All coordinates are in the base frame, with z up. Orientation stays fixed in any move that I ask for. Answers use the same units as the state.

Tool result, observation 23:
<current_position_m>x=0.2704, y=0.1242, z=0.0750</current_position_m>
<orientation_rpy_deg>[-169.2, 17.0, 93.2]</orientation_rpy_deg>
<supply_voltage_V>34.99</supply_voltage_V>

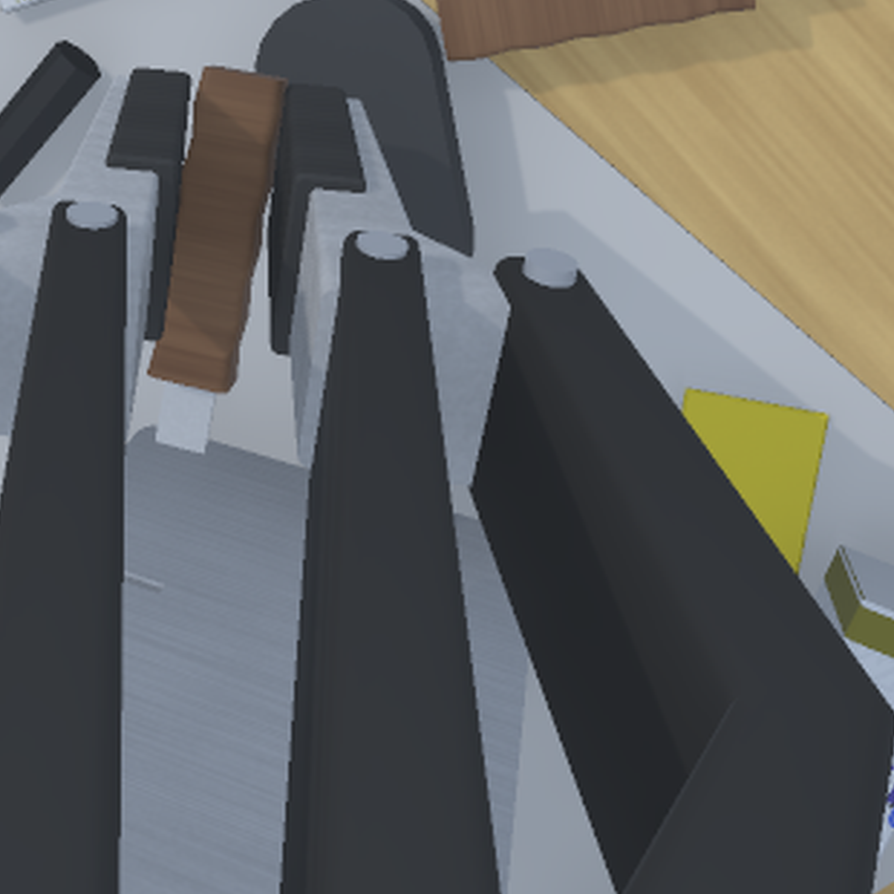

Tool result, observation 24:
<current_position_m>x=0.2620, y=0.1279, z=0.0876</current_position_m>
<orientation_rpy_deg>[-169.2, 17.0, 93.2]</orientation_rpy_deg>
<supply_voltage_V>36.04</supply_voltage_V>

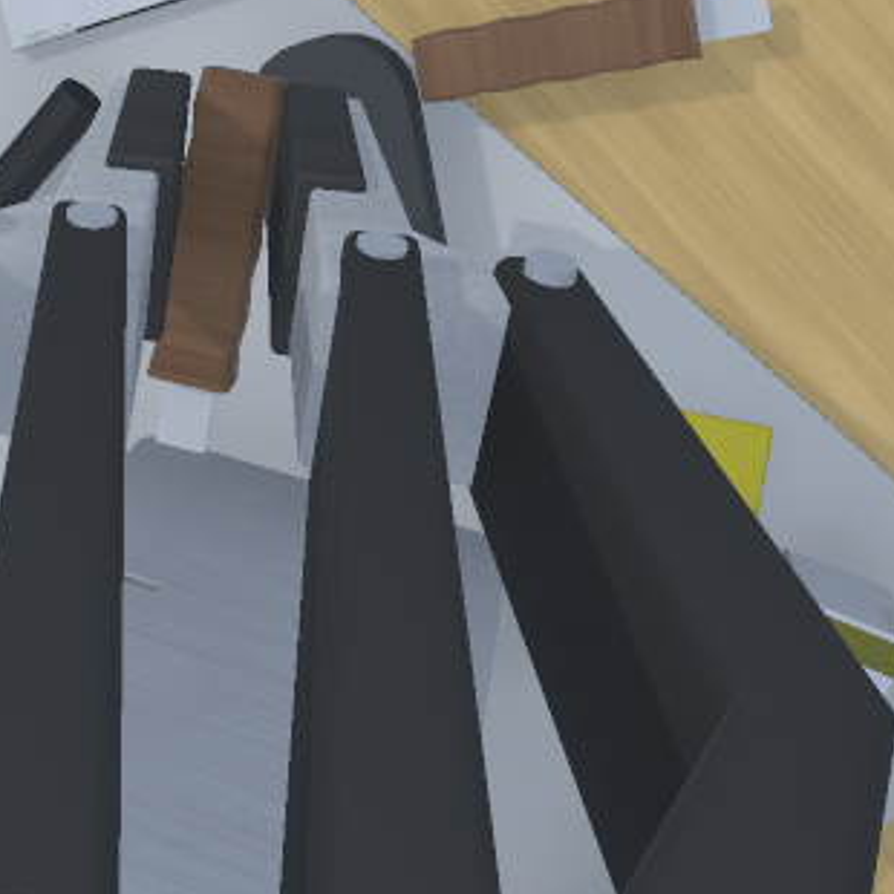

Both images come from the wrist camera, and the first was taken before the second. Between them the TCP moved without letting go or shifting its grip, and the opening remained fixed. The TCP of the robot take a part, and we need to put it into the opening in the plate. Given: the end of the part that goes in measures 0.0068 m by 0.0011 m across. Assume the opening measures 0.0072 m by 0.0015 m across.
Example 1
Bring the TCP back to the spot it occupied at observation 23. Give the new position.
x=0.2704, y=0.1242, z=0.0750
